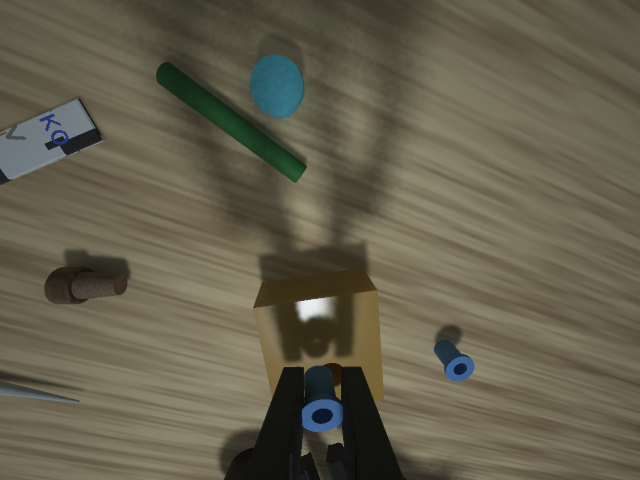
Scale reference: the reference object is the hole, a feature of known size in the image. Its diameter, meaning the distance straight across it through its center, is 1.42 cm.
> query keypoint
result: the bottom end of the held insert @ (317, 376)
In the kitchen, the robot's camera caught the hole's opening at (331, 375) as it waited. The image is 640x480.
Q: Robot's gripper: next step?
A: Swing the held insert's back end 4 deg towards the camera, pivoting on its leading end. Shift the held insert 6.1 mm right and 11.6 mm away from the camera. Then slide it straight in.
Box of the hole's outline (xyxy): [316, 363, 345, 387]
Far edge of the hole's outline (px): (332, 387)
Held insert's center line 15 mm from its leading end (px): (321, 410)
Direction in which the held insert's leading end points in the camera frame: [-0.10, -0.32, 0.94]
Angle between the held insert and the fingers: 19 deg
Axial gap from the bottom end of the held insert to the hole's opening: 11.2 mm
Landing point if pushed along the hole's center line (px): (316, 357)
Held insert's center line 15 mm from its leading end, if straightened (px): (320, 408)
